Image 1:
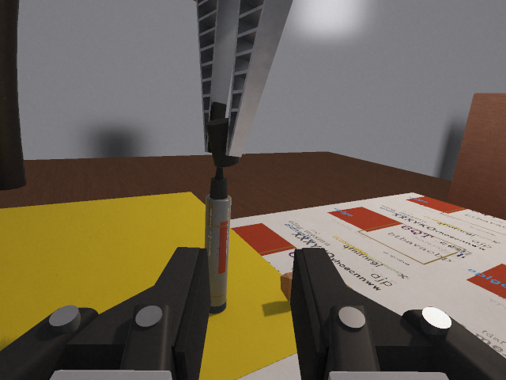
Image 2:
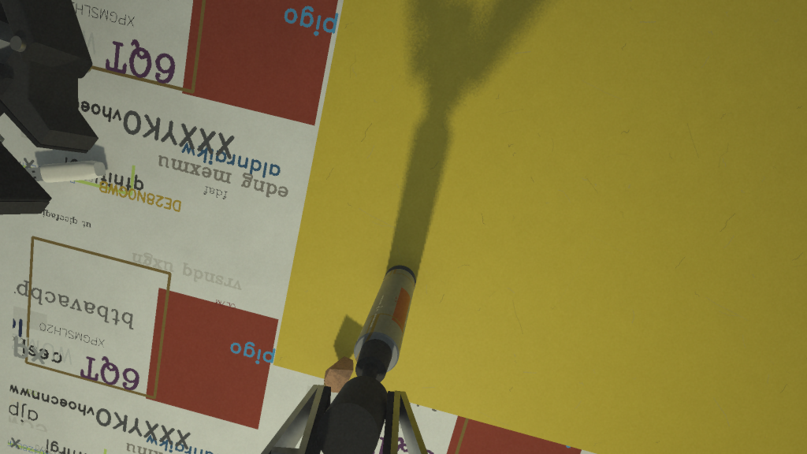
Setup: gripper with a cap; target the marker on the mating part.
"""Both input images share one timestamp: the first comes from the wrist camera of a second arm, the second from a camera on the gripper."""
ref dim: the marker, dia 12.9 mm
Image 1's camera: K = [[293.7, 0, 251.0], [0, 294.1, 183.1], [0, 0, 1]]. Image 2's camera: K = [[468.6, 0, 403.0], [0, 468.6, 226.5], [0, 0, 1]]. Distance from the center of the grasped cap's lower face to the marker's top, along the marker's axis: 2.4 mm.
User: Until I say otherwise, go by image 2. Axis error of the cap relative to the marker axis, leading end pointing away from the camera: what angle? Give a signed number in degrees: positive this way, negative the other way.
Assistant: 15
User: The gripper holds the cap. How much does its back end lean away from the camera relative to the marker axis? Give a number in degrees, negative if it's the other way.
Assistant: -15
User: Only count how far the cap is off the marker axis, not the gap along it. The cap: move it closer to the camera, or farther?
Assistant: Closer
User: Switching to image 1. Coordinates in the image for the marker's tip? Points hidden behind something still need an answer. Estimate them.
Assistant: (219, 166)
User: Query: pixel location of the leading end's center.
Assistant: (226, 162)
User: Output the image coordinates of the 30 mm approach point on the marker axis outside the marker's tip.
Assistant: (221, 123)
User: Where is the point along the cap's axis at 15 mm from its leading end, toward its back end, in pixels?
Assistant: (223, 142)
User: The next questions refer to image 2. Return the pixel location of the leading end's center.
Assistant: (363, 401)
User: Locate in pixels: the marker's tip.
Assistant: (366, 383)
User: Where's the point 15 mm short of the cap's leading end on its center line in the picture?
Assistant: (356, 416)
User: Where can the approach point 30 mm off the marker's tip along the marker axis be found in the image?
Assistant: (348, 438)
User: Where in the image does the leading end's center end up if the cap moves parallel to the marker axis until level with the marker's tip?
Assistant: (365, 397)
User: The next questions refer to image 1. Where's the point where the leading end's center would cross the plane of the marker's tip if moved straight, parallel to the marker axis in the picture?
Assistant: (226, 166)
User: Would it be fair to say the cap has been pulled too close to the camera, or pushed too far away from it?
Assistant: pushed
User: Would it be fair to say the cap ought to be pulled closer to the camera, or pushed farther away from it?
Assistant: pulled
